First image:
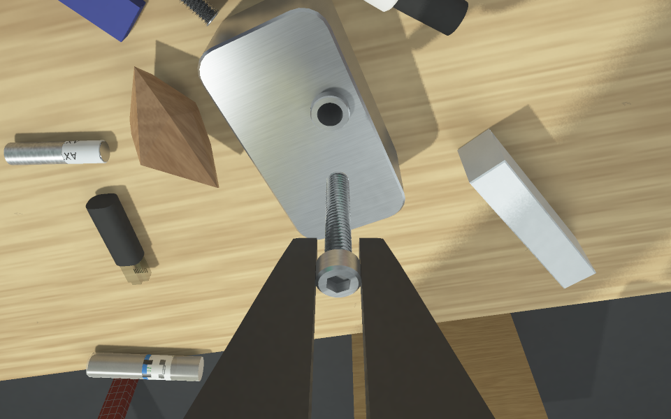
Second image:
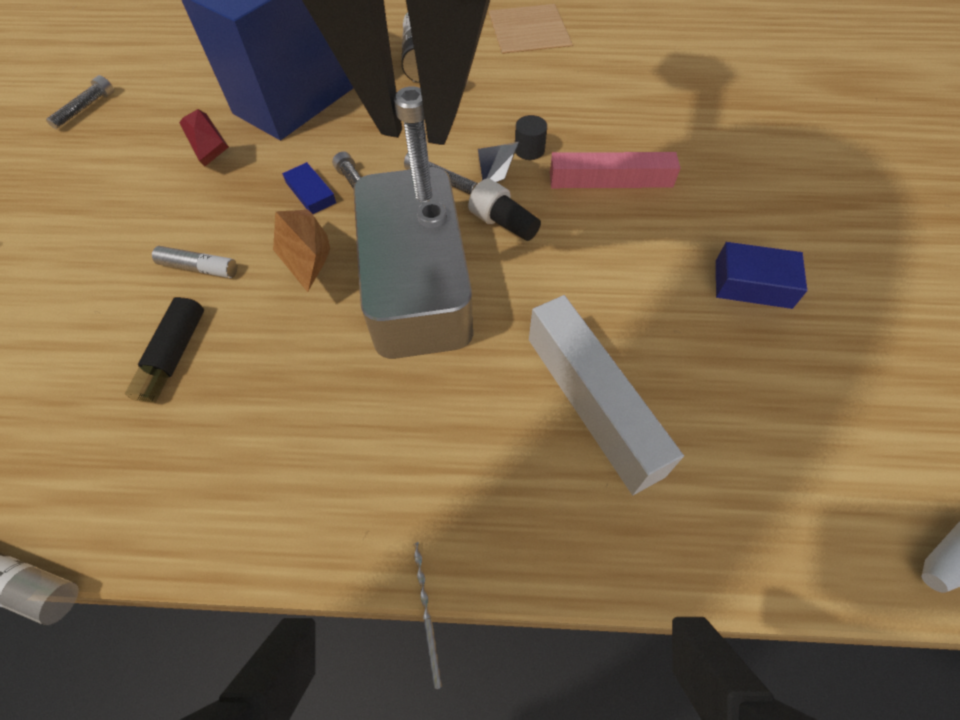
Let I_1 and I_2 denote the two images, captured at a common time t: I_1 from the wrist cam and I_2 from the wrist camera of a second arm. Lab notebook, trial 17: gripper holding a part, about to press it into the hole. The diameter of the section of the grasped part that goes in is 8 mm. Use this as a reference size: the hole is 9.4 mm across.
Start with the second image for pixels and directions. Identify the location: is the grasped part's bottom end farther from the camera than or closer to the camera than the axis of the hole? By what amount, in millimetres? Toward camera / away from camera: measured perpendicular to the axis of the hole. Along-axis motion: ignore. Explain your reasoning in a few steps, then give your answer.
The second image: tip at (423, 196), hole at (431, 211)
The first image: tip at (337, 180), hole at (329, 114)
Let g be the gap along the axis, d the offset away from the second image's camera, and s the offset to the right in the second image
s ≈ -2.7 mm
In the second image it looks 6.6 mm out along the axis: 0.72 g + 0.7 d = 6.6
In the first image it looks 22.3 mm out along the axis: 0.45 g - 0.81 d - 0.36 s = 22.3
Solving: g = 22.6 mm, d = -13.8 mm
Final answer: 13.8 mm closer
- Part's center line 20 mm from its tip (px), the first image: (338, 217)
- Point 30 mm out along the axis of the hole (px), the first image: (329, 158)
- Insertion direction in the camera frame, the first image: [0.00, -0.62, 0.79]
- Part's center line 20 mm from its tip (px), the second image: (419, 159)
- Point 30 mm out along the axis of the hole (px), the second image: (425, 160)
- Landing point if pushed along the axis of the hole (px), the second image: (428, 232)
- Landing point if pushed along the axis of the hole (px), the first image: (337, 147)
